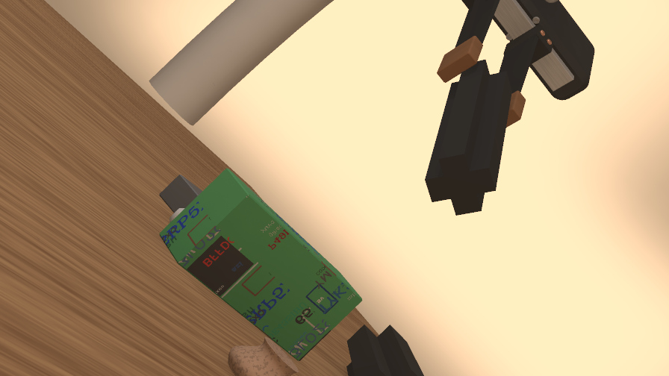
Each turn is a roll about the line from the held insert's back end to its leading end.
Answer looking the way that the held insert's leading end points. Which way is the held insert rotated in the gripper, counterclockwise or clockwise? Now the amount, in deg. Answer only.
counterclockwise, 21.8°
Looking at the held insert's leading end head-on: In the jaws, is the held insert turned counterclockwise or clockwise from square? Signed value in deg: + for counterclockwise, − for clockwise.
-21.8
